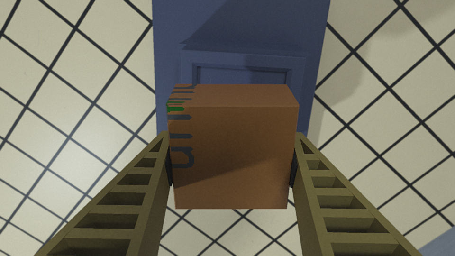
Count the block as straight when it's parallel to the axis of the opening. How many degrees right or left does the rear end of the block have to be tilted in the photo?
3° left.

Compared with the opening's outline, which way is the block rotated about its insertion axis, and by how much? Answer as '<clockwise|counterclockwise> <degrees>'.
counterclockwise 3

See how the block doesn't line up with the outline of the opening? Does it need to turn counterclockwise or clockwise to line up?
clockwise

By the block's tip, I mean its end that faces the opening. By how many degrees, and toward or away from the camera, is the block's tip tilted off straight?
4 degrees, toward the camera.

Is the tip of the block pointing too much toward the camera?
Yes

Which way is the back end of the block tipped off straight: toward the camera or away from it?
The back end is tipped away from the camera.

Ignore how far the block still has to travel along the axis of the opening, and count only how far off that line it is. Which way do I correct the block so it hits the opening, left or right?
right

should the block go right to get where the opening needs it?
yes
